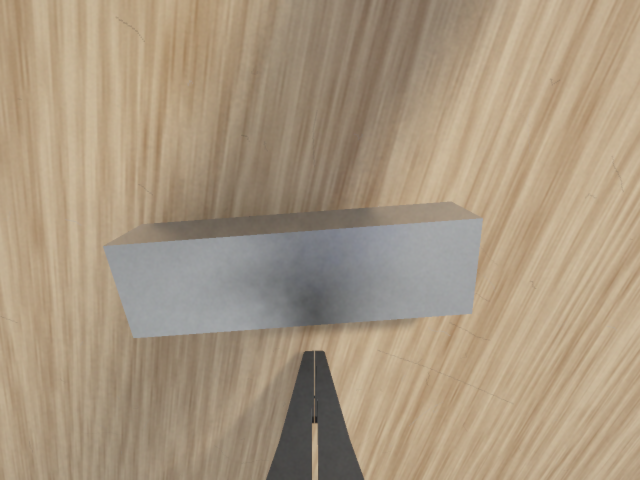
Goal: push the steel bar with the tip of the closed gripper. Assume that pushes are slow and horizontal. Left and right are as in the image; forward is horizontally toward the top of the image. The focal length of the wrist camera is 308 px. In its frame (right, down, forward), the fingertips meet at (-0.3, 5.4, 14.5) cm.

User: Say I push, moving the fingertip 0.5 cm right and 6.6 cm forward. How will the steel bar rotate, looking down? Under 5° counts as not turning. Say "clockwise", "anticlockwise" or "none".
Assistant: anticlockwise

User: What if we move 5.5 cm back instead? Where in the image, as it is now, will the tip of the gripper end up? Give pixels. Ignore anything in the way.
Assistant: (314, 437)

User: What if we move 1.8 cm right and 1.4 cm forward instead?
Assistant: (354, 327)
